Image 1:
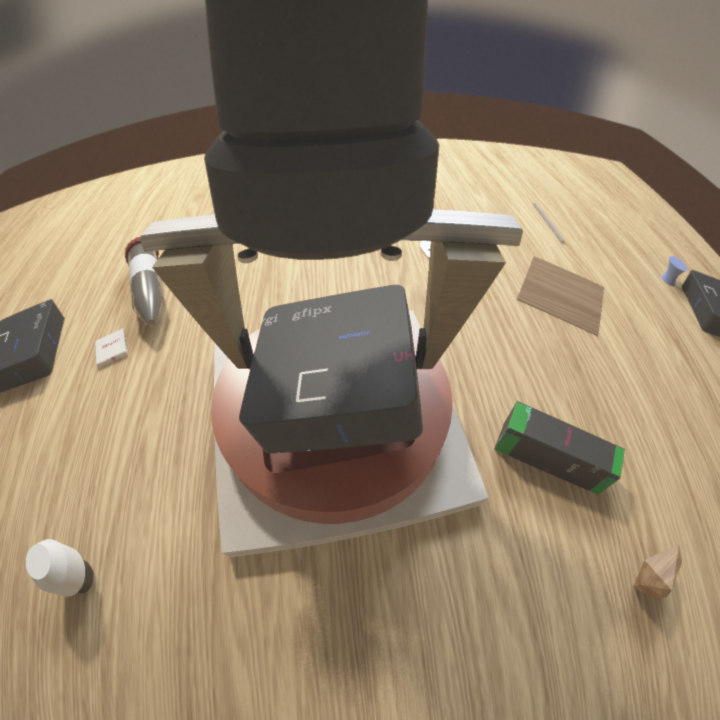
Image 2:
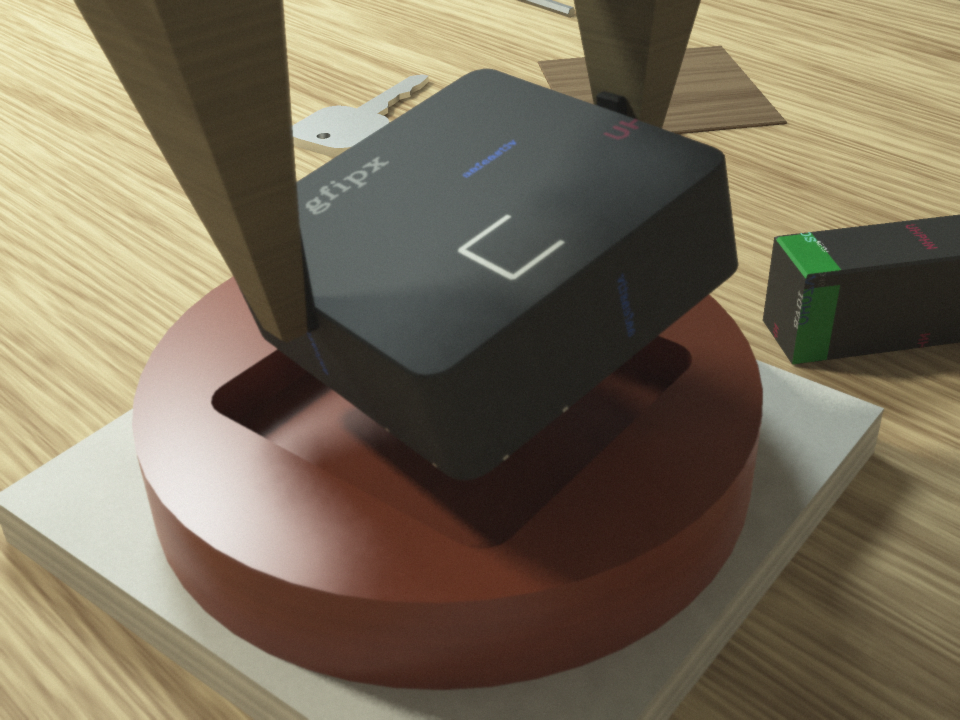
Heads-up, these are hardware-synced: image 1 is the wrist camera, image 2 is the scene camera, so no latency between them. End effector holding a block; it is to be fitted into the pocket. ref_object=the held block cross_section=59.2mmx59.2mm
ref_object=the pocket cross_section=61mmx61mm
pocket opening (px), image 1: (329, 396)
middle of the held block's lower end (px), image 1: (341, 382)
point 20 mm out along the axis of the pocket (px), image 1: (325, 368)
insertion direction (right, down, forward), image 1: [0.00, 0.62, 0.79]
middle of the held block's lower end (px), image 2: (490, 298)
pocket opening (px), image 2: (455, 377)
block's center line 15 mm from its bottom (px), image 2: (467, 225)
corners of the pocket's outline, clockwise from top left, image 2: (197, 401), (431, 247), (703, 353), (488, 559)
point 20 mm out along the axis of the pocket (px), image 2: (450, 276)
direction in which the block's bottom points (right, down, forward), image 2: [0.24, 0.73, 0.64]
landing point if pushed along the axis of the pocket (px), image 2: (491, 369)
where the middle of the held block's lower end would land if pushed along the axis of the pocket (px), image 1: (342, 401)
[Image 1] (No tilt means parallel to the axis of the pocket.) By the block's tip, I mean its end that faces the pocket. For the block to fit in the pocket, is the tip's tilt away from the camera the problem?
No
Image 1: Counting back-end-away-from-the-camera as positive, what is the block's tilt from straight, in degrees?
5.4 degrees
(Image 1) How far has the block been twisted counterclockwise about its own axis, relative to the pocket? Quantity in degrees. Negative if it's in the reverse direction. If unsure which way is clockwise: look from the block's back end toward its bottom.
-12.5
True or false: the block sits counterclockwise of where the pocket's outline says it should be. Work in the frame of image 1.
False.
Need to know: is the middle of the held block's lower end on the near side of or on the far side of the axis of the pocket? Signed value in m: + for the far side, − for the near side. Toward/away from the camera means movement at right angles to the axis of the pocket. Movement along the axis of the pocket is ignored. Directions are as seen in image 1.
-0.003
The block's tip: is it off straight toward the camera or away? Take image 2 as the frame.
Away, by 4.9°.
